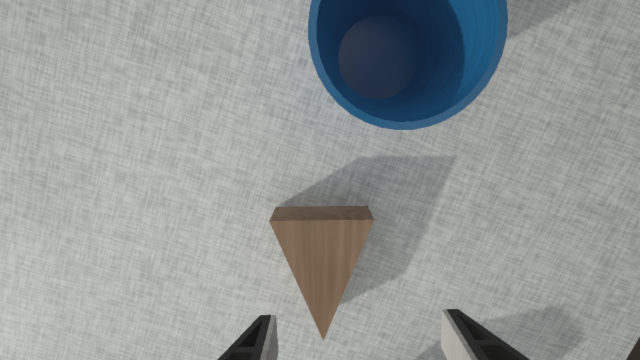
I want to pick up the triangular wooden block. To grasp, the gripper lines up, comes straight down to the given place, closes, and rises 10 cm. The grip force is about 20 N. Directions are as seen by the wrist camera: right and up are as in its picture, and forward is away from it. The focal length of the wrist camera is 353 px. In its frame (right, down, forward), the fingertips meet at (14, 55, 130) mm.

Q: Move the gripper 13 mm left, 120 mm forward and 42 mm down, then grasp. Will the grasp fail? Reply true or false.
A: false
